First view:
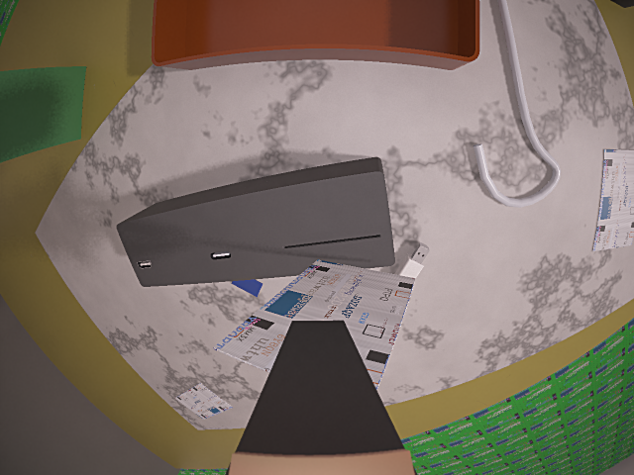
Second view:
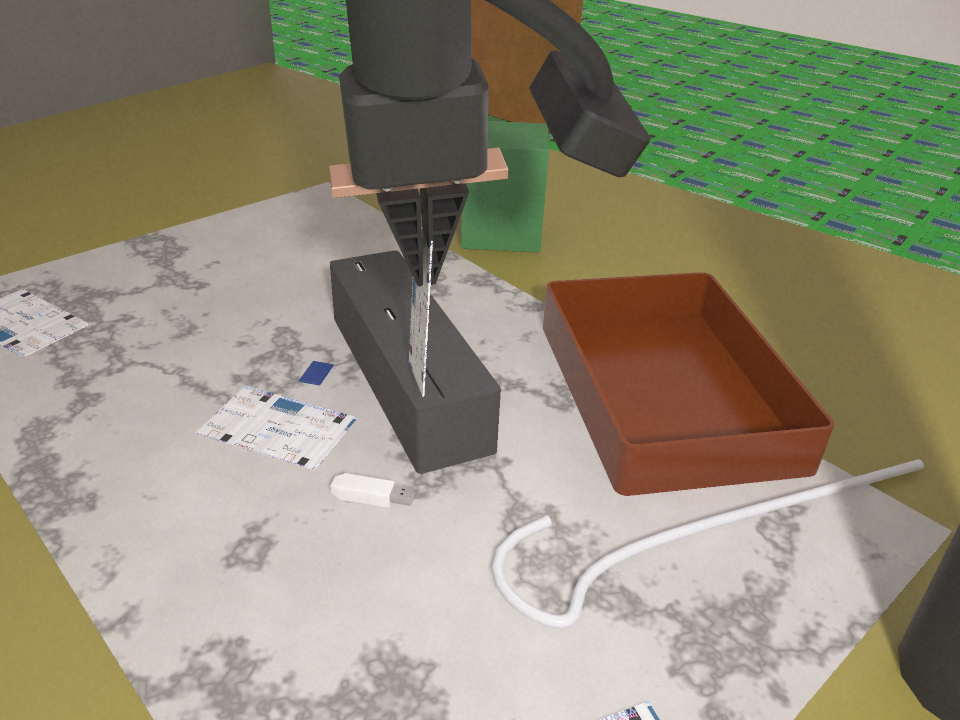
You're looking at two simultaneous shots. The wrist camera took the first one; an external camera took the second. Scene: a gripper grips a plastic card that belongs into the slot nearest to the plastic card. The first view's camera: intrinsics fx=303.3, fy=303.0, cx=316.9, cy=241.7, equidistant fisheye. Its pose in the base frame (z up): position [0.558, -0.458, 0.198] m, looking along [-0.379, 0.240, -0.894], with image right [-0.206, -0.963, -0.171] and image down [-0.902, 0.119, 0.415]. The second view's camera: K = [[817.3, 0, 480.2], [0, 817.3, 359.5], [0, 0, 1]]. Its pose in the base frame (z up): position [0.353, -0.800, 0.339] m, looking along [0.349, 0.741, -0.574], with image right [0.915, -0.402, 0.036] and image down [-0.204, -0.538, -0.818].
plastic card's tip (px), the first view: (365, 269)
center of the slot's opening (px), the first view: (330, 242)
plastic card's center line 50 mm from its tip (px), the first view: (328, 318)
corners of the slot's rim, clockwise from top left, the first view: (285, 246), (377, 235), (378, 237), (285, 248)
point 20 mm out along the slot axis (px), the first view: (324, 259)
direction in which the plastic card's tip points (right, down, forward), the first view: [0.41, -0.30, 0.86]
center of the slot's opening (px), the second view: (427, 371)
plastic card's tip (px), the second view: (416, 378)
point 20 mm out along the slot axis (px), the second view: (427, 343)
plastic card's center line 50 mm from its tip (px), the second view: (420, 294)
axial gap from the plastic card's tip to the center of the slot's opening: 10.1 mm
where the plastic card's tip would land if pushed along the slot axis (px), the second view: (416, 392)
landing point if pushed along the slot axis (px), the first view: (365, 260)

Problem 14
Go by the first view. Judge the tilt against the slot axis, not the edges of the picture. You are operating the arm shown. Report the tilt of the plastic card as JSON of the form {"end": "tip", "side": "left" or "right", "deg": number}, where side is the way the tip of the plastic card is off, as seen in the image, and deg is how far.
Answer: {"end": "tip", "side": "right", "deg": 15}

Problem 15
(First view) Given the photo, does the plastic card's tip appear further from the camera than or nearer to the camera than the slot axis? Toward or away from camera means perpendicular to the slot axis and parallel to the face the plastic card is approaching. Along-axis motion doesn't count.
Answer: further

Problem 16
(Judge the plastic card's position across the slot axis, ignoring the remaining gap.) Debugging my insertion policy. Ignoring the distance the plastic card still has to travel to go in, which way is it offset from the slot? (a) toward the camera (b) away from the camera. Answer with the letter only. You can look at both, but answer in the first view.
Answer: b

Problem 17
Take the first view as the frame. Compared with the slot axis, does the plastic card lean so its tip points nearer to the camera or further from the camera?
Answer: further

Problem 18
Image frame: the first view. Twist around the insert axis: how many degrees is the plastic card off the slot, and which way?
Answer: 12°, clockwise

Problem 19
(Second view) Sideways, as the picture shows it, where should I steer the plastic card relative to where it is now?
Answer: Further right

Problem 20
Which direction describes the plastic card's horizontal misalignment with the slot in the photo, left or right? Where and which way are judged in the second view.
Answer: Left
